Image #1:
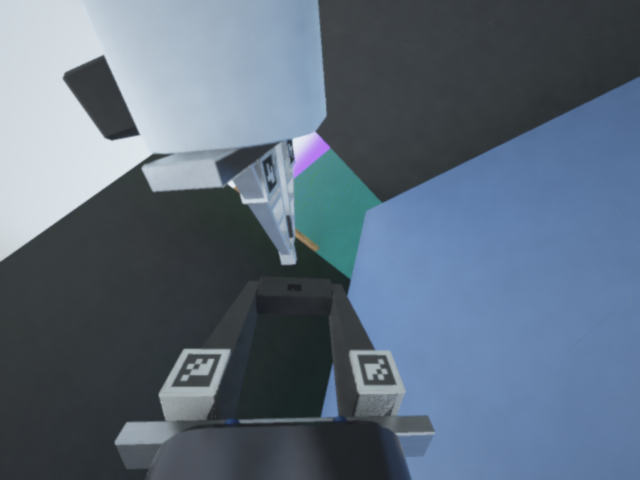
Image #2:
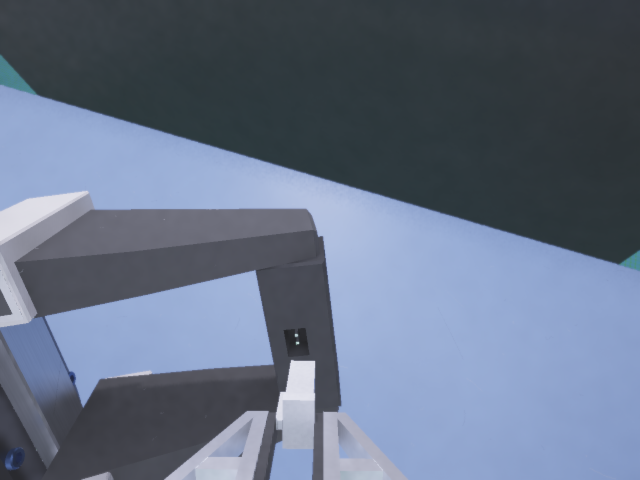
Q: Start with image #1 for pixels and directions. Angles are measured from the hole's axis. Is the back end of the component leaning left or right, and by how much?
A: Left, 11.2°
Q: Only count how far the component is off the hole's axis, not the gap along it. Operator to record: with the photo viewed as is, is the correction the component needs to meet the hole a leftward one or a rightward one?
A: Rightward
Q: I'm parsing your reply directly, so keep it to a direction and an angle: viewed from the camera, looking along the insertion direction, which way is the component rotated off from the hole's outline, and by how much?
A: clockwise 7.1°
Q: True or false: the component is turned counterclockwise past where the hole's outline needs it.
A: False
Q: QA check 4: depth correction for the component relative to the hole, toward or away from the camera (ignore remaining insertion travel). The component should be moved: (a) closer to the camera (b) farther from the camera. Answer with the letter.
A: a
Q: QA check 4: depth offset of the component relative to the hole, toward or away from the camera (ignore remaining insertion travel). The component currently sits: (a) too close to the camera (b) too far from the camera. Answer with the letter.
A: b
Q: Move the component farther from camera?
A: No
